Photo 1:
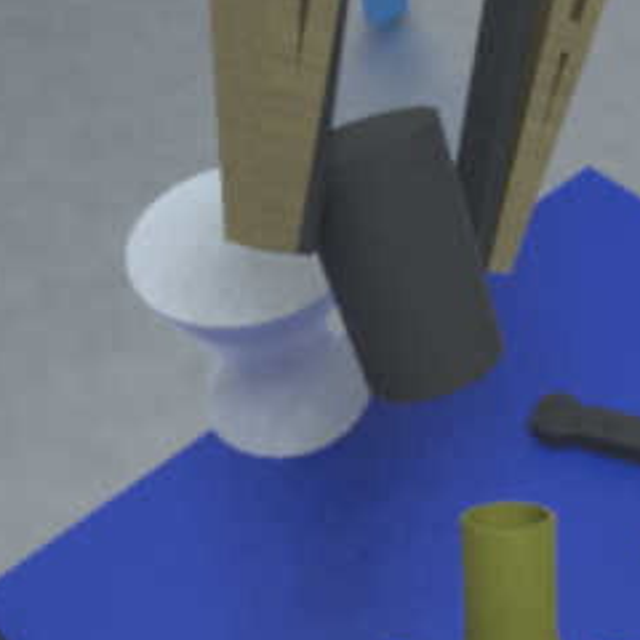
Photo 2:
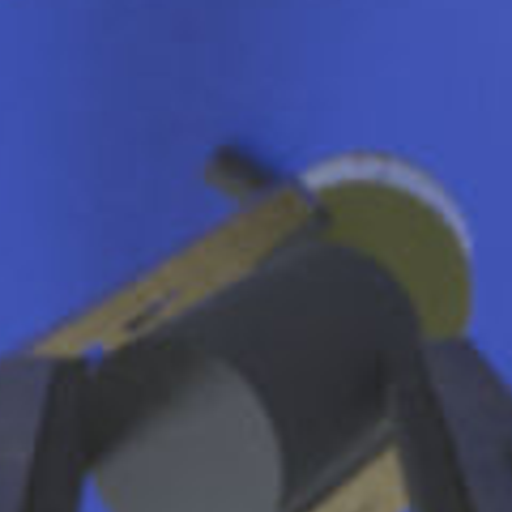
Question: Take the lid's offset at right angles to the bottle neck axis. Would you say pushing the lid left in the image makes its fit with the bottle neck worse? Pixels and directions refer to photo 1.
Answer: Yes
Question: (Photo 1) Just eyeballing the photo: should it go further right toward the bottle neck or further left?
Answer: It should go further right.
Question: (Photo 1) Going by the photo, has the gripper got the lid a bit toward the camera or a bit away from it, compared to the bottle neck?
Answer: A bit away from the camera, 6.5 mm.
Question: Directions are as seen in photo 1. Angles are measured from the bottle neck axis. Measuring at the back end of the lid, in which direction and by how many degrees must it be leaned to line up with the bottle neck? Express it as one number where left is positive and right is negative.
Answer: -14°
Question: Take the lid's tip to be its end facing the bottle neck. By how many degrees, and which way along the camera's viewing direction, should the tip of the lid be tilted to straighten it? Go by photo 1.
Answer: 17° toward the camera
